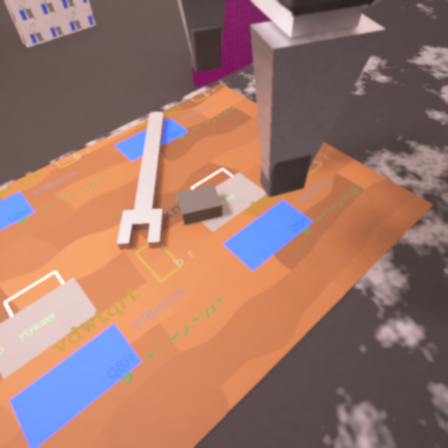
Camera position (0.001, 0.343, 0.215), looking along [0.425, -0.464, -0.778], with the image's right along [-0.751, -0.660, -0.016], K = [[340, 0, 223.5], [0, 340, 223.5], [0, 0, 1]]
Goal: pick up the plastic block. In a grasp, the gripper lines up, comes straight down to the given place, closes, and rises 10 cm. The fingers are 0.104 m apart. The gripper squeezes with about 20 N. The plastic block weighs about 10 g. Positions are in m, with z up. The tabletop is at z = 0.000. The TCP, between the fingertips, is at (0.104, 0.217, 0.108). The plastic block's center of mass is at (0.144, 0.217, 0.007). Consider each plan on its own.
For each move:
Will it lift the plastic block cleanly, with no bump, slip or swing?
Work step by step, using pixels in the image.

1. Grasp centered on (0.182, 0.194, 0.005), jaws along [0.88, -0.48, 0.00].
Open fingertips: (172, 138) and (204, 211)
Their height above the table: 0.005 m
Way in: a finger hits the plastic block at (216, 206).
Answer: No.

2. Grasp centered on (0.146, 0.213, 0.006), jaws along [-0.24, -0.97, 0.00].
Open fingertips: (144, 229) and (250, 175)
Their height above the table: 0.006 m
Way in: a finger hits the wrench at (138, 222).
Answer: No.

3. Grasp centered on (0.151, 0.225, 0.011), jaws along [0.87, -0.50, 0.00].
Open fingertips: (171, 163) and (203, 253)
Their height above the table: 0.011 m
Way in: clear.
The fingers overlap it by 0.003 m from their tips.
Width at the pads: 0.024 m
Once gripped, the pads press on it head-on.
Weight: about 10 g
Center of mass: (199, 204), 0.011 m horizontally from the middle of where it's gripped
The pads can hold that.
Answer: Yes.

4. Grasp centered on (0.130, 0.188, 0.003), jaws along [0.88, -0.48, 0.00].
Open fingertips: (215, 159) and (259, 242)
Their height above the table: 0.003 m
Way in: clear.
Between the pads: nothing. They close 0.008 m to the side of it.
Answer: No.

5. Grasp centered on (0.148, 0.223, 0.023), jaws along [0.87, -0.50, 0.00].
Open fingertips: (173, 152) and (208, 243)
Their height above the table: 0.023 m
Way in: clear.
Between the pads: nothing. They close 0.009 m short of it.
Answer: No.
